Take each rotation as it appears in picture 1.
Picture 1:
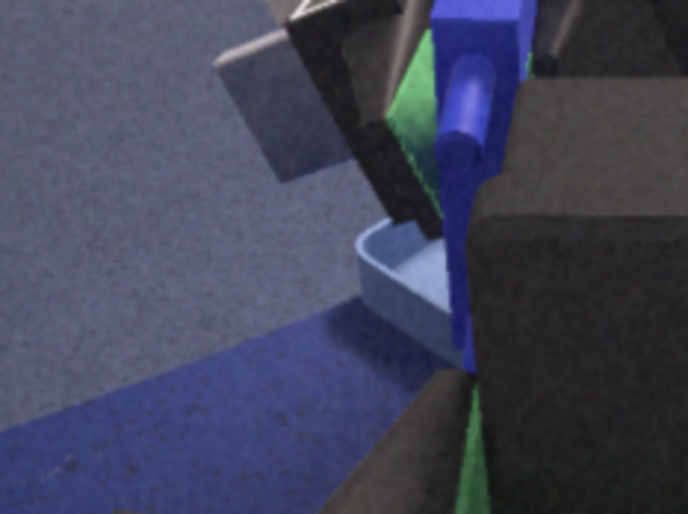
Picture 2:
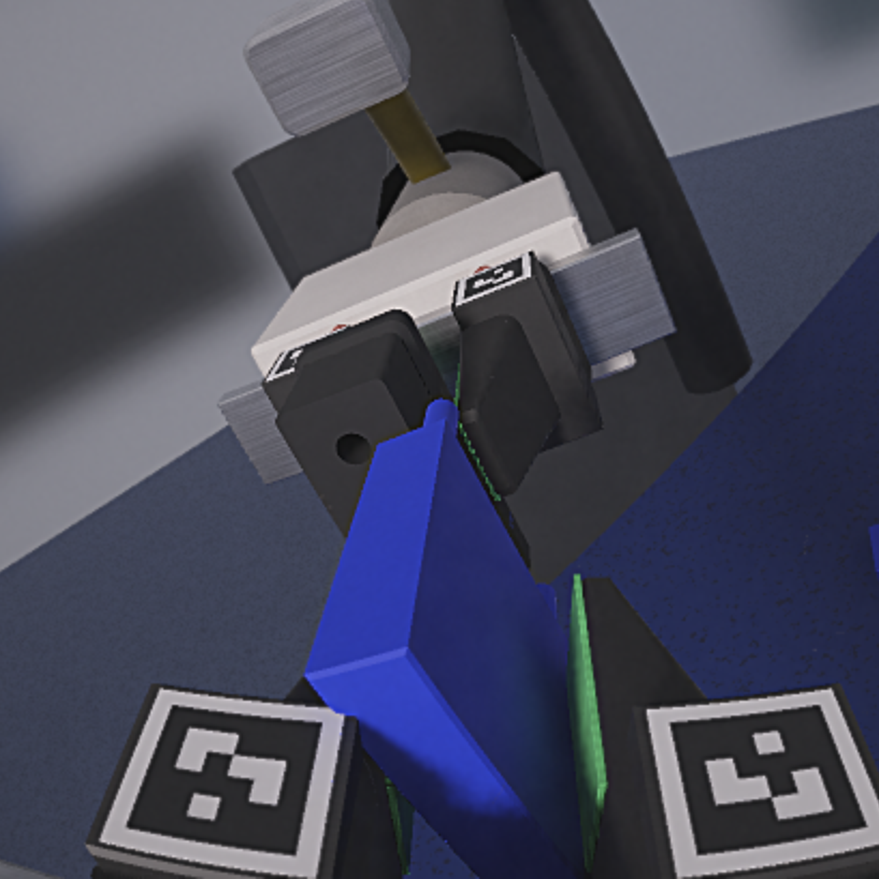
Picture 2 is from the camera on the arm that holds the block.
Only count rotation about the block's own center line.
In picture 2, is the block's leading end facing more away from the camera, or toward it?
Away

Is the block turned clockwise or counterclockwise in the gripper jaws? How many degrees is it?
25° clockwise
